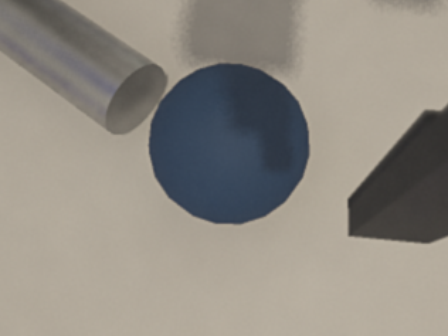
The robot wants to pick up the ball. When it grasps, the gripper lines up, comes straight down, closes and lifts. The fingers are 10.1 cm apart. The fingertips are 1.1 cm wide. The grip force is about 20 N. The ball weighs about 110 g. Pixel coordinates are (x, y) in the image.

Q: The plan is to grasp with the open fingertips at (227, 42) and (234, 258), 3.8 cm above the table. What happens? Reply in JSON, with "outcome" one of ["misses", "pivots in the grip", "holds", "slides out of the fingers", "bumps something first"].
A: {"outcome": "holds"}
